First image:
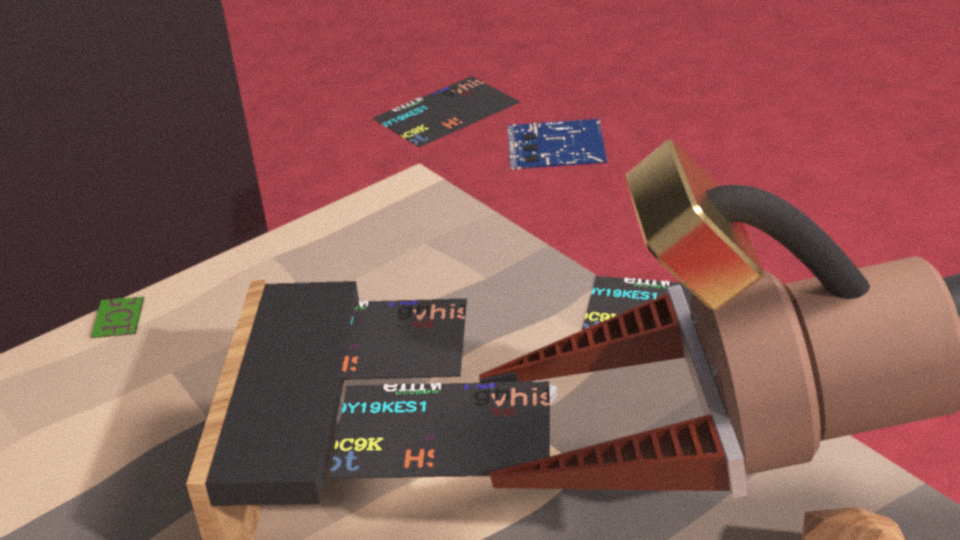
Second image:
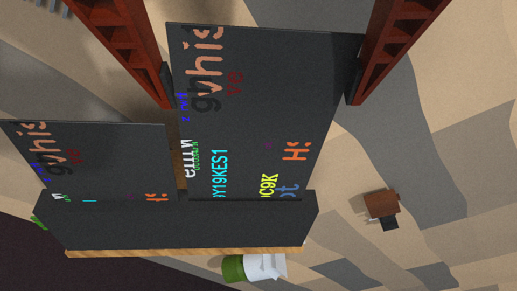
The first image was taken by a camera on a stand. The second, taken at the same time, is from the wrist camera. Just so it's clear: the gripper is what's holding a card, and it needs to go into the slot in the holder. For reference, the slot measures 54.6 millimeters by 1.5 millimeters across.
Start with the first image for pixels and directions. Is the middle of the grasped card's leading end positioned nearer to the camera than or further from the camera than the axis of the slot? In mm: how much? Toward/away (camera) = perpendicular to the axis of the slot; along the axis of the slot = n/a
0.0 mm

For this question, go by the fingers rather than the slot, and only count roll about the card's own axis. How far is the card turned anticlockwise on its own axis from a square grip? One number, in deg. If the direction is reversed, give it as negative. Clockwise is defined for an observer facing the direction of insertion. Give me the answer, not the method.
3

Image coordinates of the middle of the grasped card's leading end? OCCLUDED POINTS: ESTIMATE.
(338, 430)

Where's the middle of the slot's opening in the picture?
(330, 430)

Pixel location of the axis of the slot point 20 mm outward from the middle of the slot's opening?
(378, 429)

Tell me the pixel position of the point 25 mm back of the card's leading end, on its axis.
(399, 429)

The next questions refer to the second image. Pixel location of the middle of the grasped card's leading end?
(246, 196)

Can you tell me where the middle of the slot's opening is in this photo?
(246, 199)

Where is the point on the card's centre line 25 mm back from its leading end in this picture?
(250, 164)

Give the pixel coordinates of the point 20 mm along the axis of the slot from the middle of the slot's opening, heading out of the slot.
(249, 176)

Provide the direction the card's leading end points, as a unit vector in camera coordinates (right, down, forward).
[-0.10, 0.64, 0.76]

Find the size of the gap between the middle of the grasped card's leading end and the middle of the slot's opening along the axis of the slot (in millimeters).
3.3

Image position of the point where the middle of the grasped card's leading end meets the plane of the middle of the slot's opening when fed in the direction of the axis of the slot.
(246, 199)

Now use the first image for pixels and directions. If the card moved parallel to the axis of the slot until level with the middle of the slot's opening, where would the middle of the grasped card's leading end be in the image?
(330, 430)
